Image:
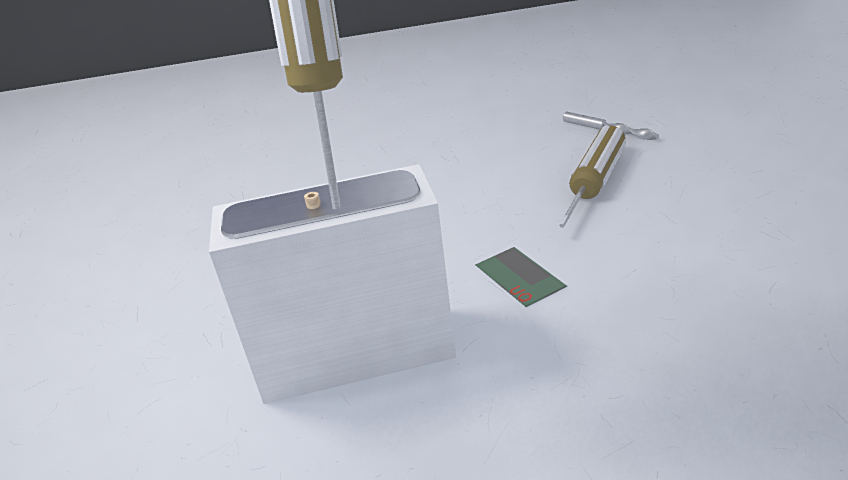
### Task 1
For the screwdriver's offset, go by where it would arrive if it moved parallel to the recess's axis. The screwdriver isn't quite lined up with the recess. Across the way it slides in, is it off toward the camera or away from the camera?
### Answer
toward

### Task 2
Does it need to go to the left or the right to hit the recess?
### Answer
left

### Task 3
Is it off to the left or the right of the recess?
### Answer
right

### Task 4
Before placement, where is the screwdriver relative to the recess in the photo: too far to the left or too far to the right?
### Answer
It's too far to the right.

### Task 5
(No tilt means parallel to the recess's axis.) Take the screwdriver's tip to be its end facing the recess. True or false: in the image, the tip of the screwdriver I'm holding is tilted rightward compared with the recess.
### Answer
False

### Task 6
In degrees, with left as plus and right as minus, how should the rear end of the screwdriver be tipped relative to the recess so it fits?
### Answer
+3°

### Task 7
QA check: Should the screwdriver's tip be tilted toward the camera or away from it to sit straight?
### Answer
The tip should be tilted 13° away from the camera.

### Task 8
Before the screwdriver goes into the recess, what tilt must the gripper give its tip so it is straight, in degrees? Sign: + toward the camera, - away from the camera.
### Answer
-13°

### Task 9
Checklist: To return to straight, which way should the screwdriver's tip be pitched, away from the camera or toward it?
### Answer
The tip should be pitched 13° away from the camera.
